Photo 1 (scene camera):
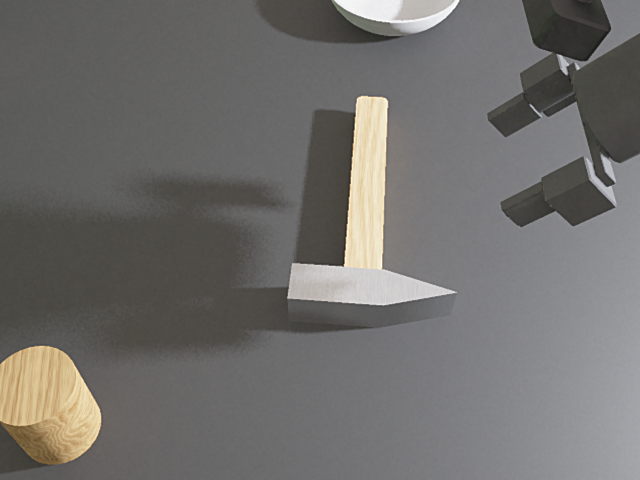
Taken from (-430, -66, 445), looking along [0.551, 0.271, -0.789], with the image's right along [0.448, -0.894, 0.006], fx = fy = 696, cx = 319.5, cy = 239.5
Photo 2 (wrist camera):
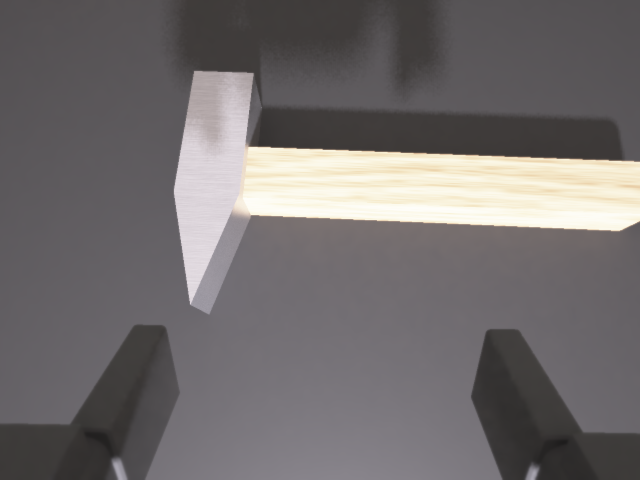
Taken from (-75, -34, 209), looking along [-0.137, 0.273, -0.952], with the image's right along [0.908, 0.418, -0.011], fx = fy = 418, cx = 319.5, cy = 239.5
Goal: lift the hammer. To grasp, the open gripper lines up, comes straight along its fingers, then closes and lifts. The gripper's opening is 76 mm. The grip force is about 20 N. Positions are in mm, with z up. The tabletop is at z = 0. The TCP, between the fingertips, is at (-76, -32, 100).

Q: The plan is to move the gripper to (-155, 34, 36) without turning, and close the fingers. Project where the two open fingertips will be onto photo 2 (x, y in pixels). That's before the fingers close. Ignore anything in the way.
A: (147, 157) and (310, 158)

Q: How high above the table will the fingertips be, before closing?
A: 36 mm

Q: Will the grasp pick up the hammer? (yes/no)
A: yes
